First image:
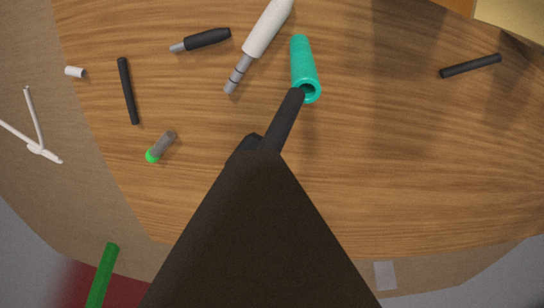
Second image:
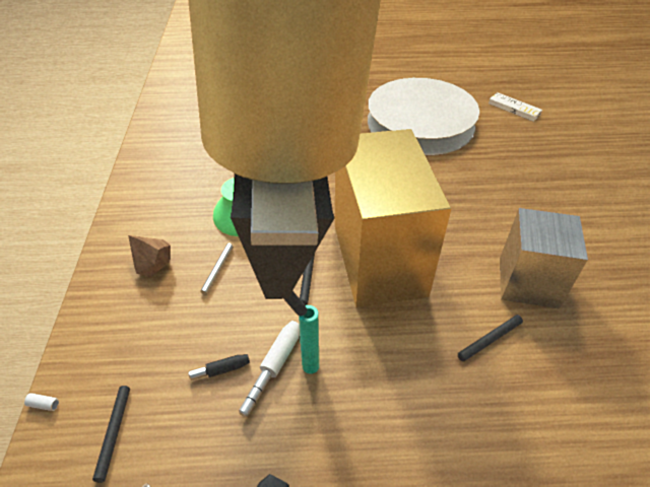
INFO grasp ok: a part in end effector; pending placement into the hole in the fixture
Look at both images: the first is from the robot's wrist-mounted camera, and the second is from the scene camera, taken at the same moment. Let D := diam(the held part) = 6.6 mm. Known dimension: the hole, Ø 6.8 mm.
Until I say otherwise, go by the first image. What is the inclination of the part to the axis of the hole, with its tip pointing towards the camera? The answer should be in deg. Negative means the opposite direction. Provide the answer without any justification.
+6
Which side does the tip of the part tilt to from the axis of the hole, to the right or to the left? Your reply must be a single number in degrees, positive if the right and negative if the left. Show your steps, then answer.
Tip at (297, 93)
20 mm back along its center line: (278, 132)
If it were straight, that would be at (299, 127)
The difference has a component of 22.1 px to the left
At about 3.35 px/mm, that's 22.1 / 3.35 = 6.6 mm
Its back end leans asin(6.6 / 20) = 19° that way, so its tip points to the right
=> +19
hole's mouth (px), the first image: (306, 91)
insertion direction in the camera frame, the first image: [0.05, -0.69, 0.72]
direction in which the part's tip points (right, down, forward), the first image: [0.35, -0.74, 0.57]
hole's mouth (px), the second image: (308, 313)
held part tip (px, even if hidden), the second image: (301, 311)
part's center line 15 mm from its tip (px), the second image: (292, 299)
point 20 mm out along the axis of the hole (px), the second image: (307, 290)
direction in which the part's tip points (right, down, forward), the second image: [0.29, 0.50, 0.81]
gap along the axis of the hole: 2.2 mm
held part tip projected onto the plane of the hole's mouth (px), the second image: (301, 313)
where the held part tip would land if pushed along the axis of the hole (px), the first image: (296, 90)
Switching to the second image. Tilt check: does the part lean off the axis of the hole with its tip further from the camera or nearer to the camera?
further
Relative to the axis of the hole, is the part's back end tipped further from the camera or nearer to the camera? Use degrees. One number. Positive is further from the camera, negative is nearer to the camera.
-10
